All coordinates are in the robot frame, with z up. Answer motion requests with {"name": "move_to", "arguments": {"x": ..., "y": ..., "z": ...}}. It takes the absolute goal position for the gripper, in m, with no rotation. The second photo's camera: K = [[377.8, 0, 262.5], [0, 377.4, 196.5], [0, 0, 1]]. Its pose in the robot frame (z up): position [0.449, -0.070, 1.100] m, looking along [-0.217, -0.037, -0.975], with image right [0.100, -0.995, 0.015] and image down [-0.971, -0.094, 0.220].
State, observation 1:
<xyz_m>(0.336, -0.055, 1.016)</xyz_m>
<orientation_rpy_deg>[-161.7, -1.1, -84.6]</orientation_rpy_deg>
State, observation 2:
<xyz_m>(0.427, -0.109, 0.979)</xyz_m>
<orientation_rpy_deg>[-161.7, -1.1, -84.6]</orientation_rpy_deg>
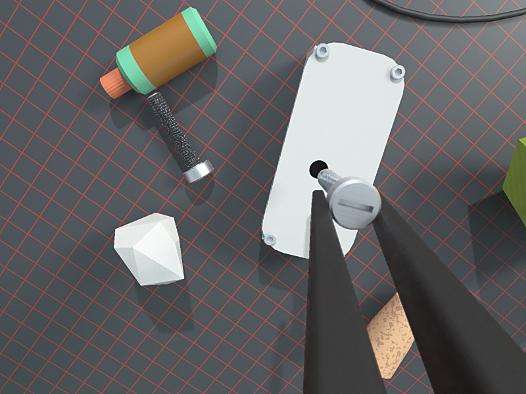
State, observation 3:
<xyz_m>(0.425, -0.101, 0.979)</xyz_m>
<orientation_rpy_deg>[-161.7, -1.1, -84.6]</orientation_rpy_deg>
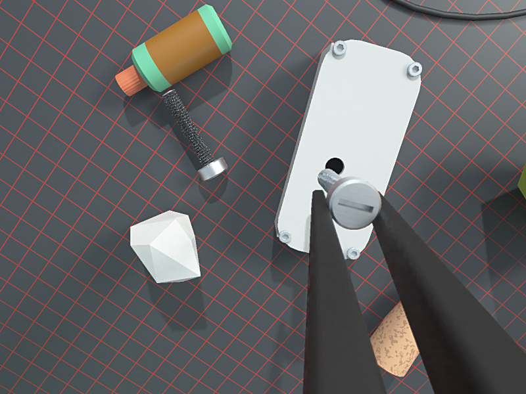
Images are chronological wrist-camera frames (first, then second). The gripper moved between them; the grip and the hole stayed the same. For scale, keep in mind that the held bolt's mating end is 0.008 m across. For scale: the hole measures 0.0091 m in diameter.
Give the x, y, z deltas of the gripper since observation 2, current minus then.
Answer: (-0.002, 0.008, 0.000)

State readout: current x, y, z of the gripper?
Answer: (0.425, -0.101, 0.979)

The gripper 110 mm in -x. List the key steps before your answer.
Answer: Now at (0.425, -0.101, 0.979)
Move by (-0.110, 0.000, 0.000)
x: 0.425 - 0.110 = 0.315
y: -0.101 + 0.000 = -0.101
z: 0.979 + 0.000 = 0.979
Final answer: {"name": "move_to", "arguments": {"x": 0.315, "y": -0.101, "z": 0.979}}
